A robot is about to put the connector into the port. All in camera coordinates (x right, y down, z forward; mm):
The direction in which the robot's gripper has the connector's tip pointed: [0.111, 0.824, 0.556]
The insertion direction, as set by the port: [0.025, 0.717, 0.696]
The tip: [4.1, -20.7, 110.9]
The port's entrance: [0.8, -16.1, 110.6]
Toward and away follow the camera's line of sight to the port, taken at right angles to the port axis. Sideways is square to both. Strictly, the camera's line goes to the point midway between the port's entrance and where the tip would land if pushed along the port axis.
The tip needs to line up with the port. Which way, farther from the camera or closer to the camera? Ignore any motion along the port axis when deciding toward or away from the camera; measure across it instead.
closer
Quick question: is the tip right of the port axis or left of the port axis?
right
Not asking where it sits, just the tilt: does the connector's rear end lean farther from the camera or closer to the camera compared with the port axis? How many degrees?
farther, 10 degrees
